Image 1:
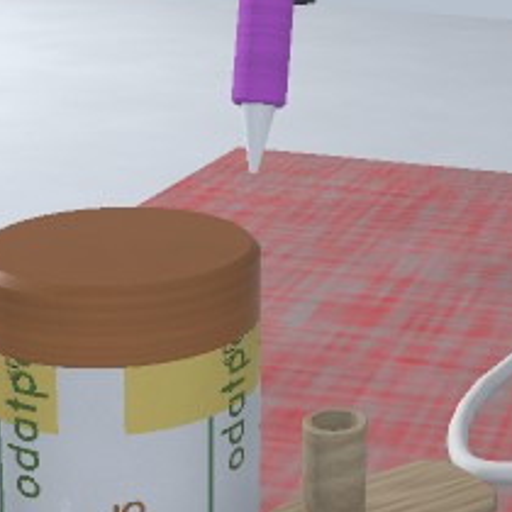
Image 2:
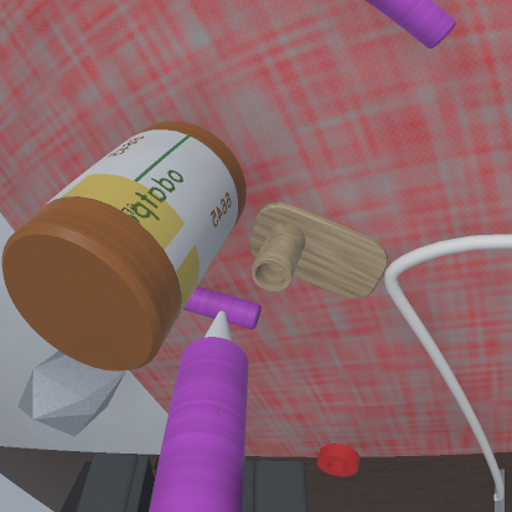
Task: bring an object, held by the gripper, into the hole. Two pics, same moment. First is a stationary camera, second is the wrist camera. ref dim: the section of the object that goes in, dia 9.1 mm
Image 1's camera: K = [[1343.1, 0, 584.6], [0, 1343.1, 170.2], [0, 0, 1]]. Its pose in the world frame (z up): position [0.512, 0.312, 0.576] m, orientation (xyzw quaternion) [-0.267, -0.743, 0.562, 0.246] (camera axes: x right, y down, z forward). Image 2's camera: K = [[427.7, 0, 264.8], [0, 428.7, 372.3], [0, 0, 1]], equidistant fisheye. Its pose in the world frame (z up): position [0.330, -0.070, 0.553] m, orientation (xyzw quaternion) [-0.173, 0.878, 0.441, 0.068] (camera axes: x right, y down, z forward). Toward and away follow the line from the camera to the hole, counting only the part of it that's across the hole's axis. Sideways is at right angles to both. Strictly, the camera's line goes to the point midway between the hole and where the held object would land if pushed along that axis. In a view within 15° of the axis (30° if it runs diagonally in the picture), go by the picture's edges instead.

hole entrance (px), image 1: (335, 420)
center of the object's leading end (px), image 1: (253, 173)
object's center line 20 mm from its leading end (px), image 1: (259, 97)
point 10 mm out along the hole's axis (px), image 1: (336, 384)
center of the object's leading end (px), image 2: (221, 314)
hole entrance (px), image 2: (270, 276)
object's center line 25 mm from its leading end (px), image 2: (211, 384)
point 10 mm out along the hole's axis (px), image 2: (263, 291)
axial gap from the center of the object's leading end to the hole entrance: 59 mm
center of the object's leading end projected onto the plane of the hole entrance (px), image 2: (281, 201)
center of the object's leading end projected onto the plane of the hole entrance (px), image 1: (252, 381)
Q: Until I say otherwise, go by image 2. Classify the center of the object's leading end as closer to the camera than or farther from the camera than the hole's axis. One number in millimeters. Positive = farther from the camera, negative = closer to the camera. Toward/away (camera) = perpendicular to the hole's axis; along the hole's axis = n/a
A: -33
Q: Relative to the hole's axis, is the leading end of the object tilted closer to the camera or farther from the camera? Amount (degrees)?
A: 15° farther
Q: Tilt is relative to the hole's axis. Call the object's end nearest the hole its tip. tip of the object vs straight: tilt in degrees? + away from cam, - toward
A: +15°
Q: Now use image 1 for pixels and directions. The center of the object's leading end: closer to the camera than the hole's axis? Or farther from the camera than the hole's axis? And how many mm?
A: 26 mm farther
